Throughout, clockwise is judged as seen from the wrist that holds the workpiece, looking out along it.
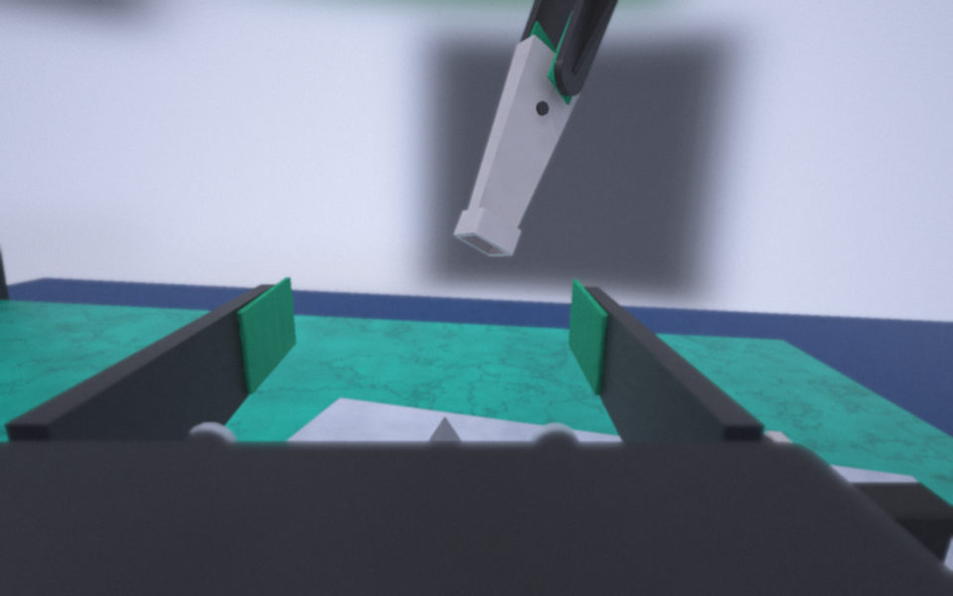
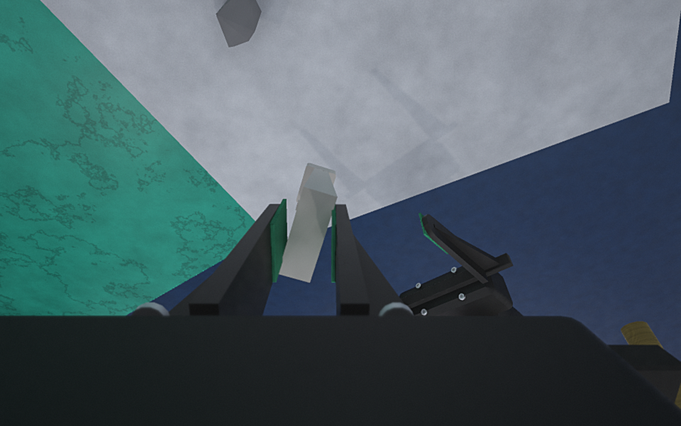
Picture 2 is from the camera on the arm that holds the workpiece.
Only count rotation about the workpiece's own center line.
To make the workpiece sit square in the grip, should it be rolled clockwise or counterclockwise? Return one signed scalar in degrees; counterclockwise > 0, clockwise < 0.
+17
